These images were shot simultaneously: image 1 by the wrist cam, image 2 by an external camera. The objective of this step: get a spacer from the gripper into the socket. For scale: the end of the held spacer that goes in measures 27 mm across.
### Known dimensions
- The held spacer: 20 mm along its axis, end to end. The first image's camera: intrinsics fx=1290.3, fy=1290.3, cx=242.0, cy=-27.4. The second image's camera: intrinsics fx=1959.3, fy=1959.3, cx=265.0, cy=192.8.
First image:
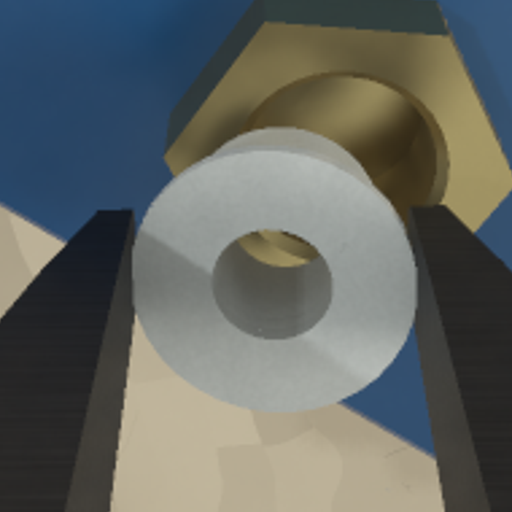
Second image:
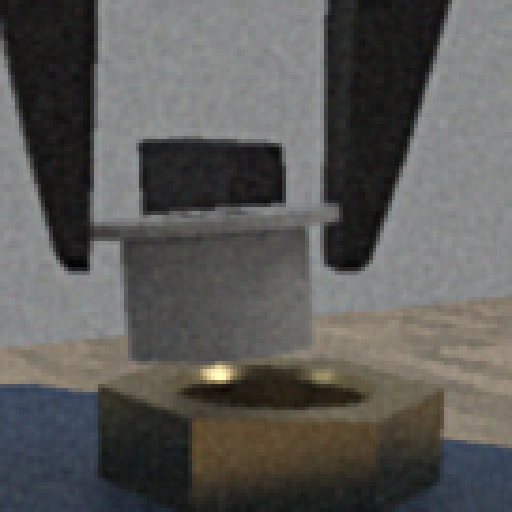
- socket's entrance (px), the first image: (340, 170)
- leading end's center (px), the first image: (283, 216)
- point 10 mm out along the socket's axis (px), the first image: (344, 206)
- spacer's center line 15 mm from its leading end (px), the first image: (275, 267)
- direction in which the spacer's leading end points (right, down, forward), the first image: [0.10, -0.26, 0.96]
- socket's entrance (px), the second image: (273, 386)
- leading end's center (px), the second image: (222, 351)
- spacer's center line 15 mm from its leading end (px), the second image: (214, 247)
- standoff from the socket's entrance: 6.1 mm
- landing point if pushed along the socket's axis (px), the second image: (221, 392)
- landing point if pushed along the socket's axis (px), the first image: (282, 195)

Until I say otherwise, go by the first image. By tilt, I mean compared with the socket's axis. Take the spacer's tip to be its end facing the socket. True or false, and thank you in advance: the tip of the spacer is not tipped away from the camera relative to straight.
False

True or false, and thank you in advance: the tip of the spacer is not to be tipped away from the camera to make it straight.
True

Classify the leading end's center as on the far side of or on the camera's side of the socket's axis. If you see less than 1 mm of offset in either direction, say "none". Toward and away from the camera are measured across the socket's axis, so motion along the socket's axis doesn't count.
far side

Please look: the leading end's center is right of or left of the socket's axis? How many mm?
left, 8.6 mm

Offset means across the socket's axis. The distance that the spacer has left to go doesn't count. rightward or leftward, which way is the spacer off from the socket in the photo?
leftward

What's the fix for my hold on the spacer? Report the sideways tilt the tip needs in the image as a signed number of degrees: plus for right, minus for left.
-5°

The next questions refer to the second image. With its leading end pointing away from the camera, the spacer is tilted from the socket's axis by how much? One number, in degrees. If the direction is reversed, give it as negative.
-4

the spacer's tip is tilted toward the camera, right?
yes
